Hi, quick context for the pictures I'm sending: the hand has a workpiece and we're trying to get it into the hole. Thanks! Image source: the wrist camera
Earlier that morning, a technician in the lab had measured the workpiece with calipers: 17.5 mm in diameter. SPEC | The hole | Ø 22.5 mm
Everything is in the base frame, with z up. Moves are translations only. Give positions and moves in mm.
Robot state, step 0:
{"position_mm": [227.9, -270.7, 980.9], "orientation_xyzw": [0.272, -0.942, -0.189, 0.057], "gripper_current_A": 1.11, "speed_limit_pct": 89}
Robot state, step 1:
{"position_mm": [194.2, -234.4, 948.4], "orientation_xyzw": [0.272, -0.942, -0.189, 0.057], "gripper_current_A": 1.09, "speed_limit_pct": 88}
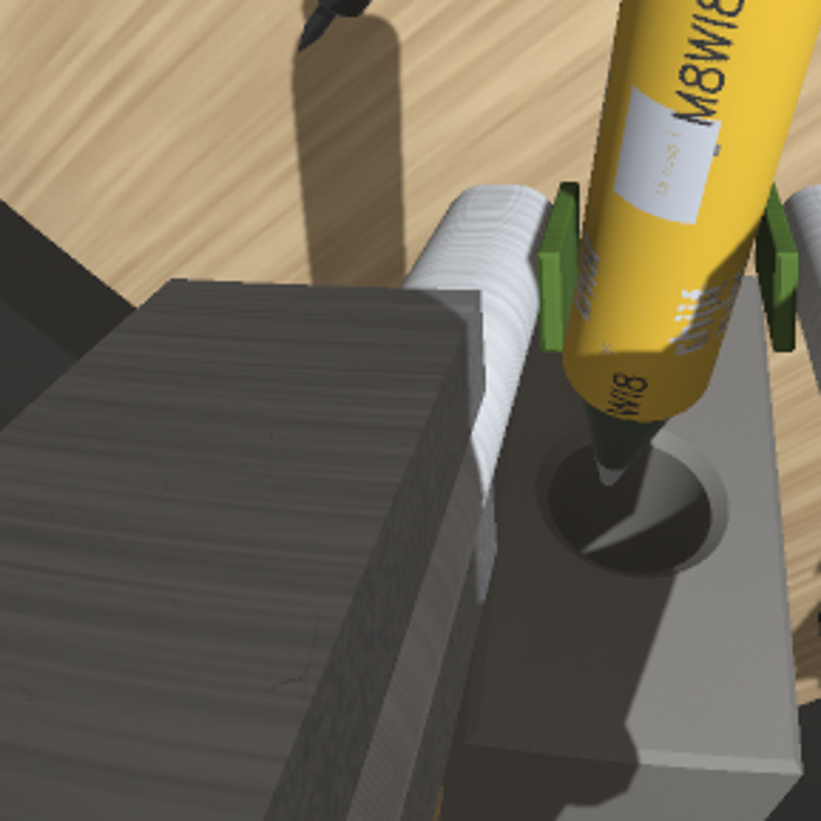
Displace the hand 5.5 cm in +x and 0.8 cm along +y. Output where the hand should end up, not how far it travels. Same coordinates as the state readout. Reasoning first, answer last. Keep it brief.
Now at [194.2, -234.4, 948.4]
Move by [55.0, 8.0, 0.0]
x: 194.2 + 55.0 = 249.2
y: -234.4 + 8.0 = -226.4
z: 948.4 + 0.0 = 948.4
Answer: [249.2, -226.4, 948.4]
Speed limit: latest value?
88%
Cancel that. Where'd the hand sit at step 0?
[227.9, -270.7, 980.9]
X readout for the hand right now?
194.2 mm
